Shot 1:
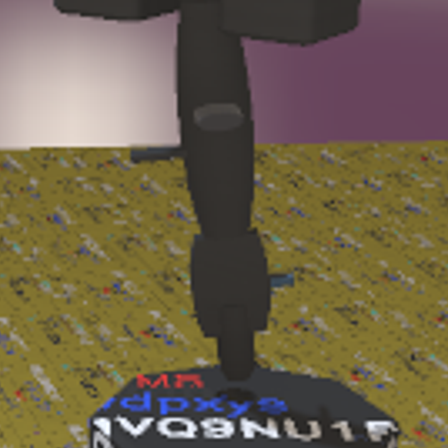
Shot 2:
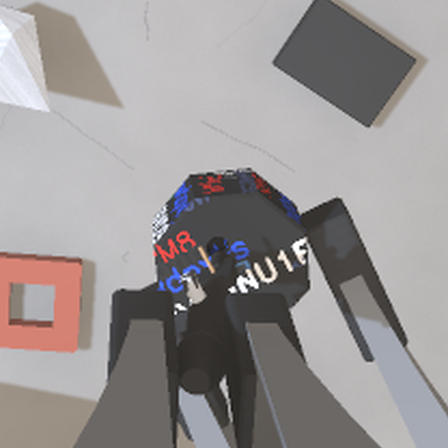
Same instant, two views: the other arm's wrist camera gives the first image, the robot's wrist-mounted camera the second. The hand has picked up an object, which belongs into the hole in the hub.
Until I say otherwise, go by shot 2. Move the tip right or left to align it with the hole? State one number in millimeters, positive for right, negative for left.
-0.3

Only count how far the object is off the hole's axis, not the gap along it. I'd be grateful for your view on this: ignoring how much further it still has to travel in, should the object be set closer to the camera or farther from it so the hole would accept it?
closer

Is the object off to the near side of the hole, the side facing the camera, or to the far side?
far

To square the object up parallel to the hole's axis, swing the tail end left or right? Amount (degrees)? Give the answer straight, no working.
right, 8°

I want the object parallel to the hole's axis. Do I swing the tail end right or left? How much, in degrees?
right, 8°
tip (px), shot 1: (238, 377)
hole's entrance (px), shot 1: (236, 395)
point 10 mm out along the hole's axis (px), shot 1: (242, 299)
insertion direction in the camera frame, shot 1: [-0.04, 0.91, 0.40]
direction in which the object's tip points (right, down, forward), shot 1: [0.10, 0.93, 0.37]
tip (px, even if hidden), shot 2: (221, 257)
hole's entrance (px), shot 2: (217, 247)
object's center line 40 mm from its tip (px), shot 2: (201, 356)
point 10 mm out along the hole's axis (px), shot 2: (221, 266)
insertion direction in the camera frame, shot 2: [-0.03, -0.36, 0.93]
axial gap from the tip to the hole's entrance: 2.4 mm
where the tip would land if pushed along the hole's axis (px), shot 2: (220, 253)
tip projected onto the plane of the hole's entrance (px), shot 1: (237, 400)

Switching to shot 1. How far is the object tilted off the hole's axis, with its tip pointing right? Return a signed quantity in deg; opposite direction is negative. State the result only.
+8

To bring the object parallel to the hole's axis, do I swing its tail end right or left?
right

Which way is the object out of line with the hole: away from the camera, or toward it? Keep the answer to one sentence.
It is out of line toward the camera.

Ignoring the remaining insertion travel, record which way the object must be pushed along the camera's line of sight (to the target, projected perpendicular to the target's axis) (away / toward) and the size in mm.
Away, 1.2 mm
